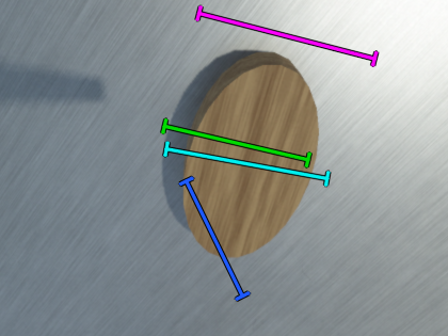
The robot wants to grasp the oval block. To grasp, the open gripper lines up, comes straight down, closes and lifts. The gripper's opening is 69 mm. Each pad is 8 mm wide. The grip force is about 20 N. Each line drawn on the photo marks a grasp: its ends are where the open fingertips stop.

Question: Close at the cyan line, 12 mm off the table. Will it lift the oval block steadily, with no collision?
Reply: Yes.
